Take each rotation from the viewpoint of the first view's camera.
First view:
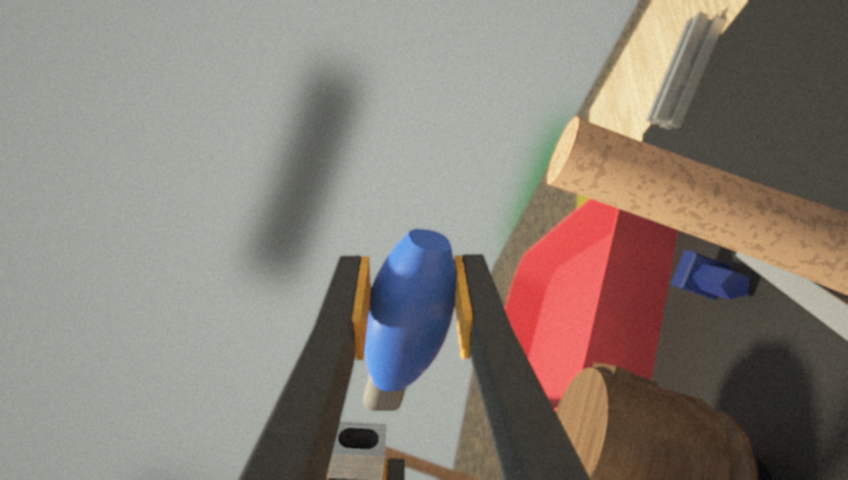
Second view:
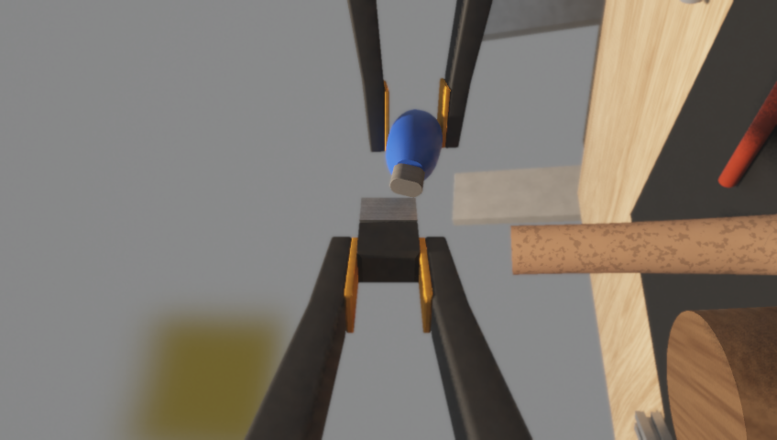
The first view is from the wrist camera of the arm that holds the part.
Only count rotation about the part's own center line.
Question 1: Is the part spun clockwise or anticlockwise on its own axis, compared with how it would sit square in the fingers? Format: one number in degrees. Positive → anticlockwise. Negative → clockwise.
11
